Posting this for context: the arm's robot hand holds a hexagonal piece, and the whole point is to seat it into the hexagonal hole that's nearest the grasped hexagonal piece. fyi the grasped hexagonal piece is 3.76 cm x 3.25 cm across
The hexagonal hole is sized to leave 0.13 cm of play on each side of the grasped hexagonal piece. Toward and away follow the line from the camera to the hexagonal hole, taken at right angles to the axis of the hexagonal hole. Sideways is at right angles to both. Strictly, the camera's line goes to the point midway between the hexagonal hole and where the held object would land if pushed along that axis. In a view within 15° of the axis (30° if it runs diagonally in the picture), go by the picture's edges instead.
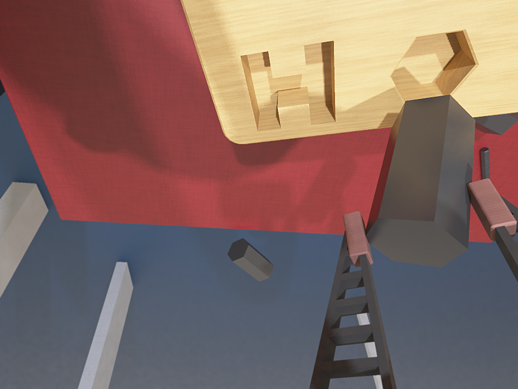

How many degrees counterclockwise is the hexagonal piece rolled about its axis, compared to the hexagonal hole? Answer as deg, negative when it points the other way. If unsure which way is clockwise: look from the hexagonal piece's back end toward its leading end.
+16

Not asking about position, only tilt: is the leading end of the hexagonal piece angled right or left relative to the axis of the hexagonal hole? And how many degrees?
Right, 21 deg

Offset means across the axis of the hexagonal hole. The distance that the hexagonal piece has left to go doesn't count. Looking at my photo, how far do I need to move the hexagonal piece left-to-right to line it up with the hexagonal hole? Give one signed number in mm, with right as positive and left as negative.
+13 mm

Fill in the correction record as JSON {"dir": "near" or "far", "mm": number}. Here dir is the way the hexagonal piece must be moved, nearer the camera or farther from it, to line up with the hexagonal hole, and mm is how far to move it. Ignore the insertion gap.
{"dir": "near", "mm": 13}

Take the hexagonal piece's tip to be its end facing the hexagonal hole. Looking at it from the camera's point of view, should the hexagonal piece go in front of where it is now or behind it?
front

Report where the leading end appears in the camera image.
(430, 124)

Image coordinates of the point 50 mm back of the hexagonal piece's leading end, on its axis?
(417, 203)

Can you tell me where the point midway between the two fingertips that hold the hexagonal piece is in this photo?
(411, 204)

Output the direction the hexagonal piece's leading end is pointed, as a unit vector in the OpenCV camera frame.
[0.37, -0.78, 0.51]

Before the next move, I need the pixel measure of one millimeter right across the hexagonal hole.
2.4

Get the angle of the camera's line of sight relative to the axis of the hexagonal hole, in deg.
34 deg

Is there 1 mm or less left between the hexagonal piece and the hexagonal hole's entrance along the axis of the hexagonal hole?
No

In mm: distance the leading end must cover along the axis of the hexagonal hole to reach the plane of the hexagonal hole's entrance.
20 mm

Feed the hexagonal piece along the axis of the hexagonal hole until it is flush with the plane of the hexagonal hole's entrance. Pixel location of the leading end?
(418, 103)
